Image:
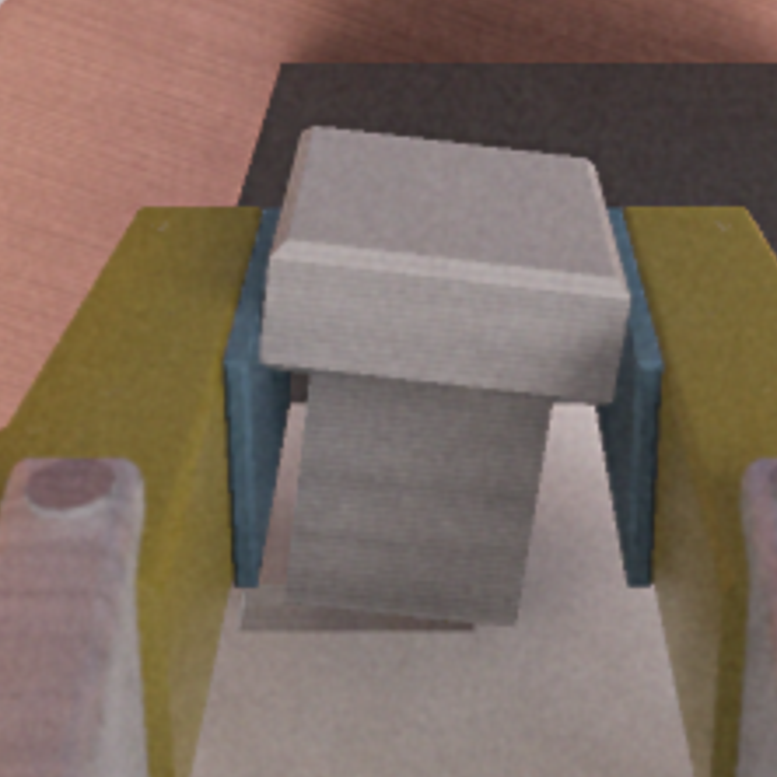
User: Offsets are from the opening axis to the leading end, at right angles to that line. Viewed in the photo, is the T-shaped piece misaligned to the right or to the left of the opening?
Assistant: Right

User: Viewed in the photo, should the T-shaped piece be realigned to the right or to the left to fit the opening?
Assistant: Left

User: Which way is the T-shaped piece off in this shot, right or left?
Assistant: It's off to the right.

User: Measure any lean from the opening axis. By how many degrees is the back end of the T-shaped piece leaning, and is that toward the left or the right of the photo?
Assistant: 7°, toward the right.

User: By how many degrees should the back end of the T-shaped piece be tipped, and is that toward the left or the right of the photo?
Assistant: 7°, toward the left.

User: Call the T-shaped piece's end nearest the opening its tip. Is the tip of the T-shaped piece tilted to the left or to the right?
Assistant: The tip is tilted to the left.
